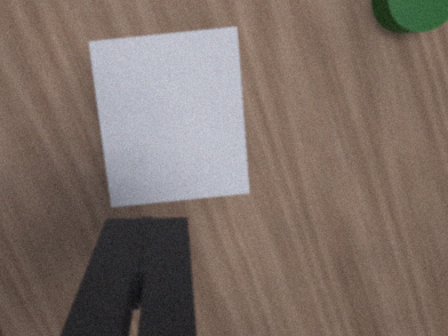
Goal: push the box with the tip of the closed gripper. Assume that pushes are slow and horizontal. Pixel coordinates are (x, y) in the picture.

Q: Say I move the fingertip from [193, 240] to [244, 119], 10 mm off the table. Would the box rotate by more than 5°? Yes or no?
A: Yes
